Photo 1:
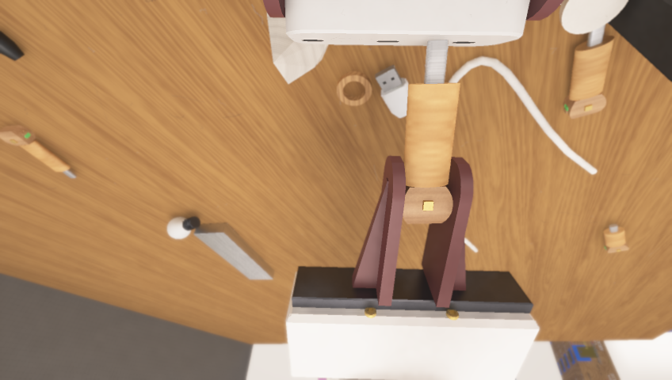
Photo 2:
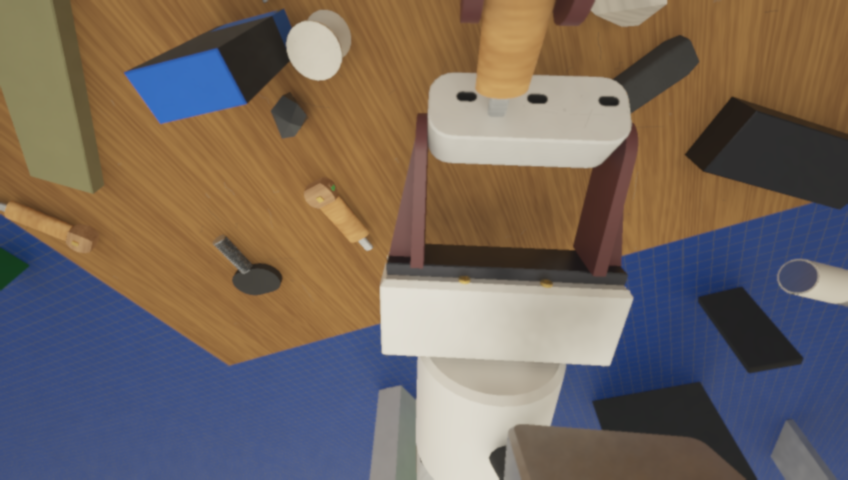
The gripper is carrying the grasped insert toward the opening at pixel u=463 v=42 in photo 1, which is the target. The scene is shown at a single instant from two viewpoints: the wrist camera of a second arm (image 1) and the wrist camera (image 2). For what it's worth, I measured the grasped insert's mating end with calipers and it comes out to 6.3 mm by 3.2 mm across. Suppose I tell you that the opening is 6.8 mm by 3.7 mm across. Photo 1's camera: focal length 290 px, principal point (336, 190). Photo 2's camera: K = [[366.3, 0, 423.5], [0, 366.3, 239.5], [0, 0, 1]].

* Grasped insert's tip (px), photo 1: (437, 40)
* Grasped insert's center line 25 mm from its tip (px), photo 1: (430, 124)
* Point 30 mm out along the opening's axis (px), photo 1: (449, 136)
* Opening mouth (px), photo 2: (466, 96)
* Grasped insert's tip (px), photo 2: (496, 113)
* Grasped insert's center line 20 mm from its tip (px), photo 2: (505, 68)
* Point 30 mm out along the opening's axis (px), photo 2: (477, 23)
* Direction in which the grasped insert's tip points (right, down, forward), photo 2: [0.06, 0.31, 0.95]
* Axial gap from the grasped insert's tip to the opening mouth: 0.3 mm
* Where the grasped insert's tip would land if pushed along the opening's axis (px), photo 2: (496, 113)
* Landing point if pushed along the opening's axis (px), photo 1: (438, 39)

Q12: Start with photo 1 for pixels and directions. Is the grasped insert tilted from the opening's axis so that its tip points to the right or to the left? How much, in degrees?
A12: 1.9° left

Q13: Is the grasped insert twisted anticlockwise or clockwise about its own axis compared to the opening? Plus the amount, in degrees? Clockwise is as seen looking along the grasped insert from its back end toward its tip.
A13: 0.0°

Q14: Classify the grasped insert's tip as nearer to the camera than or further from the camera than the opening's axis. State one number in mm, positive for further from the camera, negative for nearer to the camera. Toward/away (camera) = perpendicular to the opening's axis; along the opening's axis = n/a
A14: -9.4

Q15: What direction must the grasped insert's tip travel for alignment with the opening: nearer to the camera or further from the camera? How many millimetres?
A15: 9.4 mm further

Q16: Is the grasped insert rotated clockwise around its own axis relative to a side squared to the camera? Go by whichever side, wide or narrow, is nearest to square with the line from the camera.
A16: Yes
